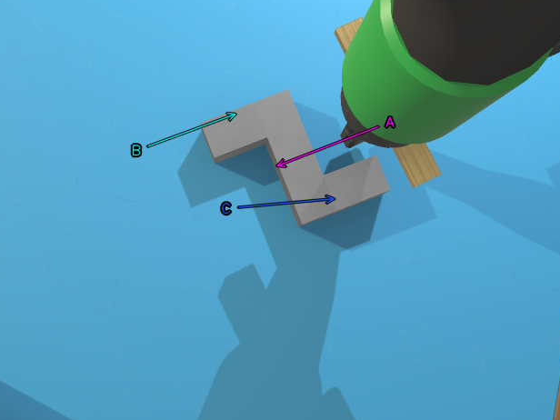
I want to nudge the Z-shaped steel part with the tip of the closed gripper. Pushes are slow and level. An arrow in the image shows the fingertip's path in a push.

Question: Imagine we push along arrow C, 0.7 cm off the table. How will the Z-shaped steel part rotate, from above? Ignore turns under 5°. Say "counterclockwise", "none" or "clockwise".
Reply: counterclockwise

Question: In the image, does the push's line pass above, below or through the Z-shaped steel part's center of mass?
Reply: Below it

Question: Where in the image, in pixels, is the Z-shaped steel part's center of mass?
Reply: (293, 159)

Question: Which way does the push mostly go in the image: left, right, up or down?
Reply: right
